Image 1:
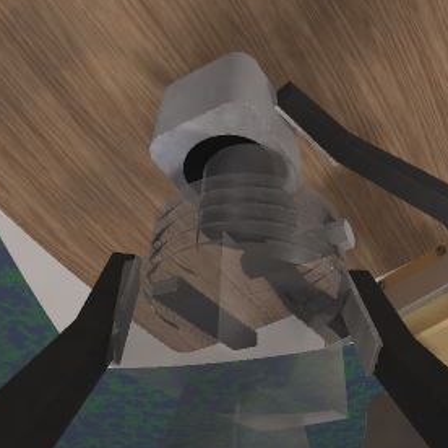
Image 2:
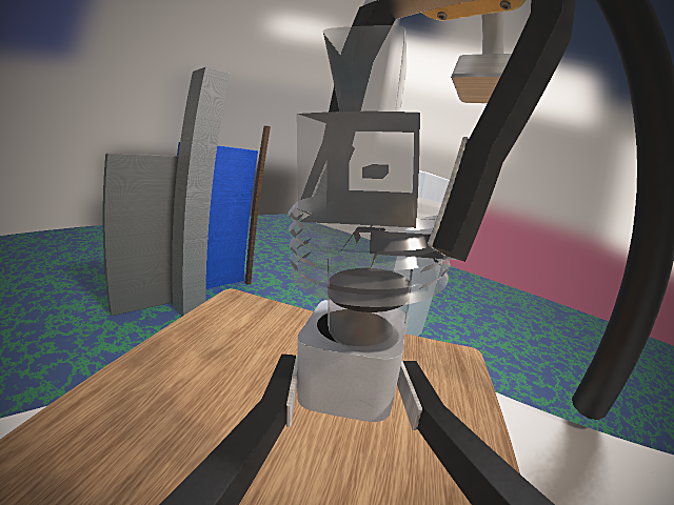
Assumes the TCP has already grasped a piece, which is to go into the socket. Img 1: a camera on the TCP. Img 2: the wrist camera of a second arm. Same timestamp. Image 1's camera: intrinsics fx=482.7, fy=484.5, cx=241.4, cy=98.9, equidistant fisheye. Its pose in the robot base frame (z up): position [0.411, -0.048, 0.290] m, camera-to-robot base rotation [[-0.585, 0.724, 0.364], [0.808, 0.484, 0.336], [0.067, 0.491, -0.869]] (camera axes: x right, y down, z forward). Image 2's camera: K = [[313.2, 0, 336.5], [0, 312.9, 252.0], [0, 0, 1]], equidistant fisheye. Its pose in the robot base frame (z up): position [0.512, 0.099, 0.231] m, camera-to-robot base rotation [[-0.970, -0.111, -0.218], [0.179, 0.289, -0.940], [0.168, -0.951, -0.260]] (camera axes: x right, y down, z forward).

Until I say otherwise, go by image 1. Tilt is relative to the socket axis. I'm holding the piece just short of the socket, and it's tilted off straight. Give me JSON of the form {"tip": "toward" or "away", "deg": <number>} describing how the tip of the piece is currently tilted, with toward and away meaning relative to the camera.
{"tip": "toward", "deg": 5}
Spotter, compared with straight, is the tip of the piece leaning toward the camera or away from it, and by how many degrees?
Toward the camera, 5°
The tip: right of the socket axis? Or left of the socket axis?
Right
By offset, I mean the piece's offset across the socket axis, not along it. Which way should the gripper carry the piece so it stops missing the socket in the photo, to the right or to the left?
It should carry it to the left.
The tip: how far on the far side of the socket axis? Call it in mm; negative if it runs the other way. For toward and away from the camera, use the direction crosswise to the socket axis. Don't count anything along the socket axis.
+0.4
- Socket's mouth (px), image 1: (228, 171)
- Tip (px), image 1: (248, 175)
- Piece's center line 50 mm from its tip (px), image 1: (246, 335)
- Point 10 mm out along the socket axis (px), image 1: (227, 195)
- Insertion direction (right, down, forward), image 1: [0.01, -0.56, 0.83]
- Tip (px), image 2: (367, 329)
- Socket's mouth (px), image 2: (355, 325)
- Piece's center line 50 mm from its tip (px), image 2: (372, 178)
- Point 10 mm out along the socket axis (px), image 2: (357, 300)
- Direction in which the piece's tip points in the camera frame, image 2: [0.00, 0.95, 0.31]
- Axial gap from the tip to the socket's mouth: 1.1 mm
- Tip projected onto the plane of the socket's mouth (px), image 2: (366, 332)
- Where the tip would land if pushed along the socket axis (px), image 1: (248, 172)
